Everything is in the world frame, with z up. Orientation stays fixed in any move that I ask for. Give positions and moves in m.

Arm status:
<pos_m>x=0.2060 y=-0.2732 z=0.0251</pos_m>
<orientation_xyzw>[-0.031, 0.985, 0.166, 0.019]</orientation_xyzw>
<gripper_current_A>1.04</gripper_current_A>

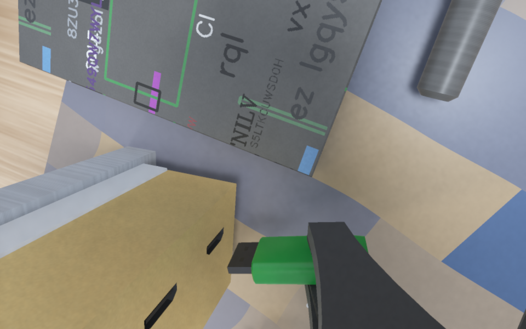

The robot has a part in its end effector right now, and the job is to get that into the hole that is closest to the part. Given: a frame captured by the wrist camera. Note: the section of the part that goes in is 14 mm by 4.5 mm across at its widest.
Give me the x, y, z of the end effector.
x=0.2060 y=-0.2732 z=0.0251

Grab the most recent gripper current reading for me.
1.04 A
